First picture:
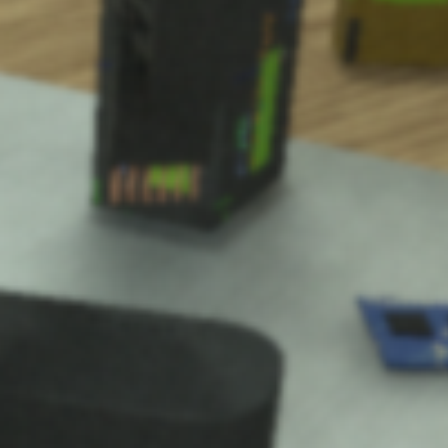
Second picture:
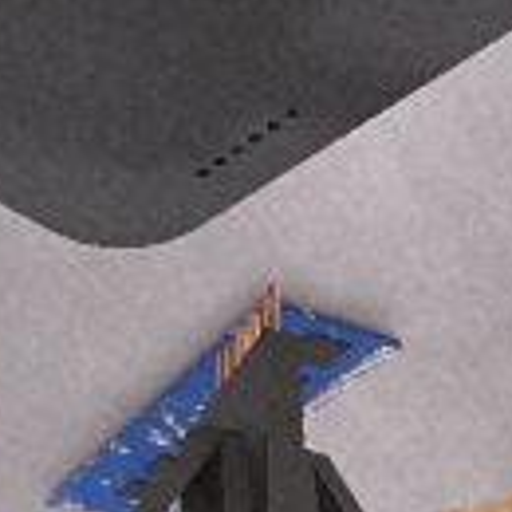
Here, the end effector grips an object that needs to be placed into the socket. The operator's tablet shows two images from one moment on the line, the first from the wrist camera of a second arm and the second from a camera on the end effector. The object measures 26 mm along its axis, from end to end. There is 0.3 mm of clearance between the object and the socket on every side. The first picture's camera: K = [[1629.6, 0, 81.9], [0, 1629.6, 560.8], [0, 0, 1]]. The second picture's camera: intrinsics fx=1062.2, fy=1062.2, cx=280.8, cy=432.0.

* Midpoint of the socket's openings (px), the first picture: x=132, y=324
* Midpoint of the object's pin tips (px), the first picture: x=153, y=199
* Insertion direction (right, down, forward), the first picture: [-0.04, 0.83, 0.55]
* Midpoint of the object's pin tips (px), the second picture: x=247, y=321
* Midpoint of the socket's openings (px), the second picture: x=247, y=144
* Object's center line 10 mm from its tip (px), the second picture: x=247, y=408
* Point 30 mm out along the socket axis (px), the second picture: x=275, y=384
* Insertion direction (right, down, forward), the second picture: [-0.10, -0.88, 0.46]
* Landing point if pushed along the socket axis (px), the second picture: x=229, y=152
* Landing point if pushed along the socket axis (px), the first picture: x=144, y=327

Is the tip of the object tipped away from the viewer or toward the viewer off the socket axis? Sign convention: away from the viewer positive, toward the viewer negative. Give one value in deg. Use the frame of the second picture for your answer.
2.4

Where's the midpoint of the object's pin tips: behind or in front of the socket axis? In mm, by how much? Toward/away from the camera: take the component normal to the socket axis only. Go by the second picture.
0.9 mm behind

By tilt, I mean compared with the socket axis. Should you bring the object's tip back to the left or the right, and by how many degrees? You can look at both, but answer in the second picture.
The left, 4.6°

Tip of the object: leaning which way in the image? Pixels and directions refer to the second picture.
Right

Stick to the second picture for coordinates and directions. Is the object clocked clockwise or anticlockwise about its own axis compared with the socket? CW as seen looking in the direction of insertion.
Anticlockwise

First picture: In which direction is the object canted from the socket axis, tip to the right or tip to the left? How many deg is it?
1.4 degrees left

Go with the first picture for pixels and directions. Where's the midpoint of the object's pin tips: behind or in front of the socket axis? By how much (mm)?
0.8 mm in front
